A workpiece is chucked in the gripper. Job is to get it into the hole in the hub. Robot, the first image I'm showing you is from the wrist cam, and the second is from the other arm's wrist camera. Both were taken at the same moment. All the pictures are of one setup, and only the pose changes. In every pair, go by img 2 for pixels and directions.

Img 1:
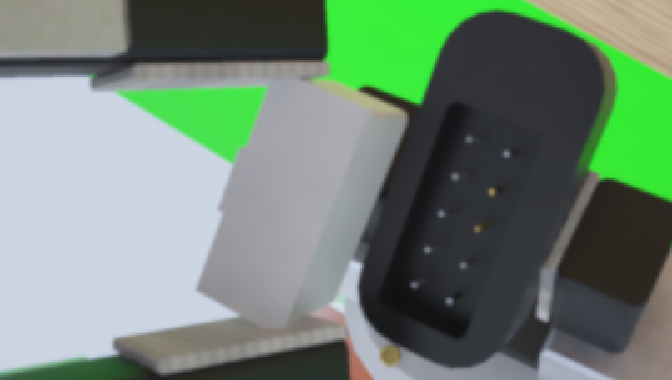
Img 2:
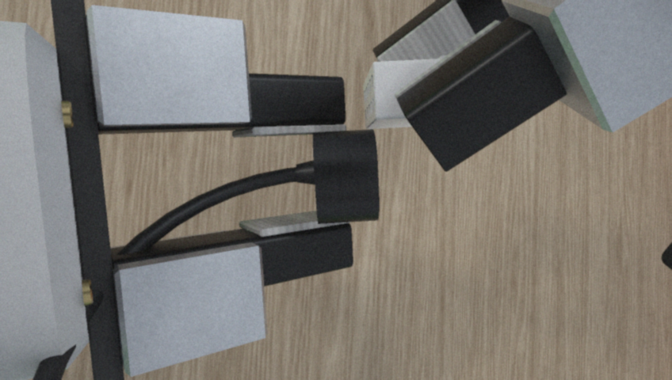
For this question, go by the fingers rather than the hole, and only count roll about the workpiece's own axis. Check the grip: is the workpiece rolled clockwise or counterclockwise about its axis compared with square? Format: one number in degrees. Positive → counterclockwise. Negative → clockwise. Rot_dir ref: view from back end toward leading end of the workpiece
-27

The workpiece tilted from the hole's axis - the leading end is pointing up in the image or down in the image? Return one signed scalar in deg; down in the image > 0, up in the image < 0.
0

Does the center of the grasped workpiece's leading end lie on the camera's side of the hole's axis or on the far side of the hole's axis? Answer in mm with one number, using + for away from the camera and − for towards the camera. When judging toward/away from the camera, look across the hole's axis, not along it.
-3

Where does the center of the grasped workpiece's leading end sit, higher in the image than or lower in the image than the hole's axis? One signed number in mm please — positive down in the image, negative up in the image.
-20

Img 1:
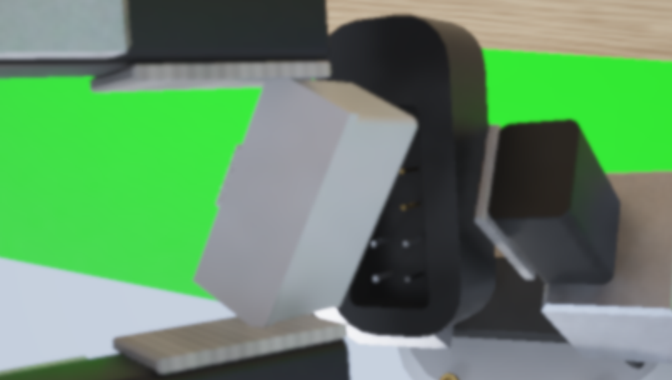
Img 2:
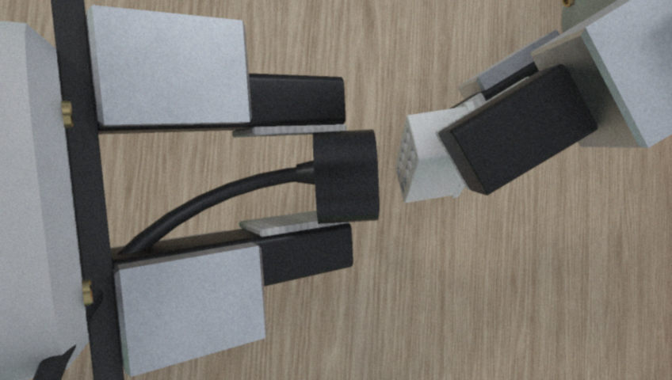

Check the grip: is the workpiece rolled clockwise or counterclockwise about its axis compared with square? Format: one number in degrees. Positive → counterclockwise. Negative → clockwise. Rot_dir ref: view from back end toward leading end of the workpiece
-29

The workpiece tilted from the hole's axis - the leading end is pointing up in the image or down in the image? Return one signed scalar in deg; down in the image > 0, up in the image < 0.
6

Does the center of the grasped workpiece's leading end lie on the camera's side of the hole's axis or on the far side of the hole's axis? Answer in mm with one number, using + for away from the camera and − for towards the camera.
3

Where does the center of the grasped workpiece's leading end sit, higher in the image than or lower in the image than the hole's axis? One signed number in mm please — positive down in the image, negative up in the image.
-1

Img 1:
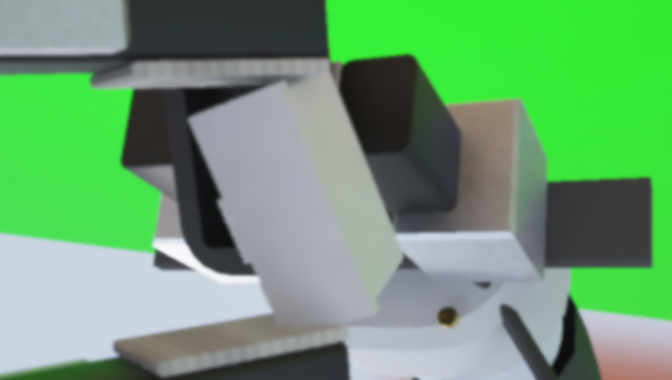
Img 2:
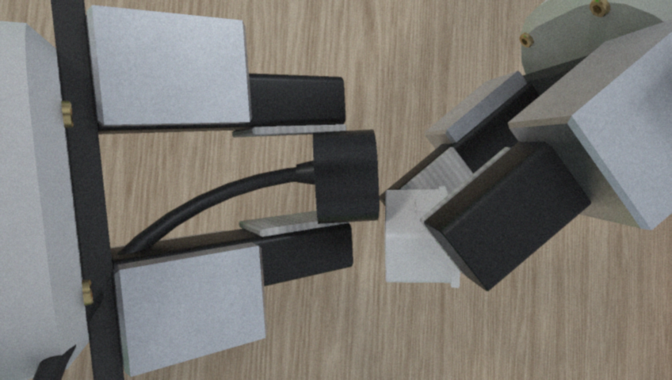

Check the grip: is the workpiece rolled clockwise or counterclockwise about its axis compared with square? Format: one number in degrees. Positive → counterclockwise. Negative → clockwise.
15

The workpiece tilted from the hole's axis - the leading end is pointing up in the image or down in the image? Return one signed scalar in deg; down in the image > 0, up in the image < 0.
-3

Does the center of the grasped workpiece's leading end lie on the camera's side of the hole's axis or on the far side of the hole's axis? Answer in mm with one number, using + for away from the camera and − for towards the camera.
-2

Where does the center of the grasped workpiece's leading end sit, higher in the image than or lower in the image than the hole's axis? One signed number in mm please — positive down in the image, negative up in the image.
19
